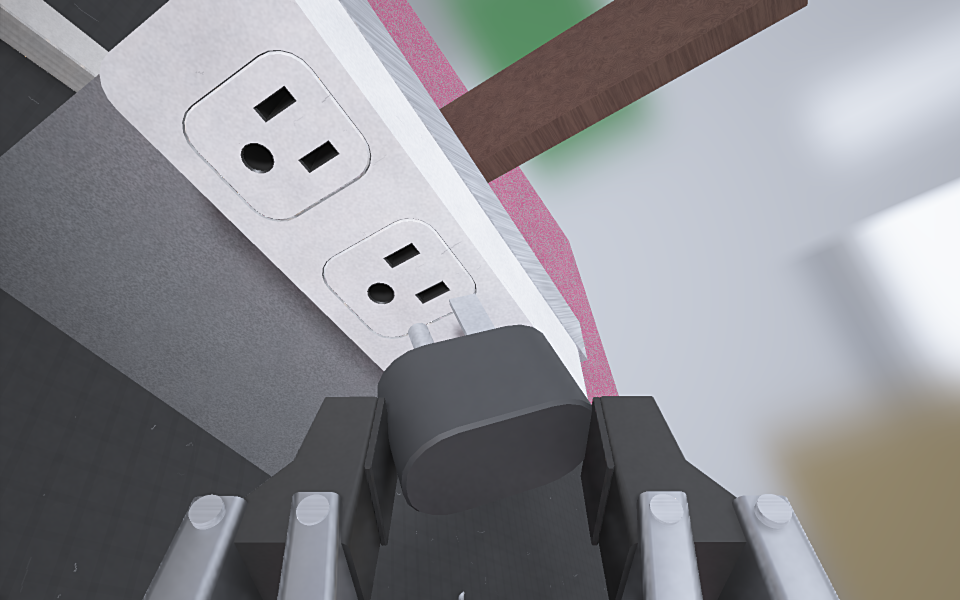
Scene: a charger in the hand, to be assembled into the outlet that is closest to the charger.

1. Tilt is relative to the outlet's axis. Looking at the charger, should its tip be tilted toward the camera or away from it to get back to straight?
toward

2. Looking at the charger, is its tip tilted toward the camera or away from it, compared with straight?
away

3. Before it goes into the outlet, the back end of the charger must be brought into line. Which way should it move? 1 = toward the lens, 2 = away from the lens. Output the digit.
2

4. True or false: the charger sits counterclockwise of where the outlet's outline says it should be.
False.

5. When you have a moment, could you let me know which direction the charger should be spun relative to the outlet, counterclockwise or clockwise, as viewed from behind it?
Counterclockwise

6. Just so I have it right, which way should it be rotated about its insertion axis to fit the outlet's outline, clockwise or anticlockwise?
Anticlockwise

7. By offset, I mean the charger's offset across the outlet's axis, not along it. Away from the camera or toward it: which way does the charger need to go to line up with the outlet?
toward

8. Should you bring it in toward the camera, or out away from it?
In toward the camera

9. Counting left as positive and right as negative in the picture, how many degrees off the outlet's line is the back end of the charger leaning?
-18°

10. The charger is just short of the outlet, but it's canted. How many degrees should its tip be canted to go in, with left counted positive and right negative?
-18°

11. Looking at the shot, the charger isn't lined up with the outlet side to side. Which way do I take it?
Left

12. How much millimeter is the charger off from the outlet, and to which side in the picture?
11 mm to the right
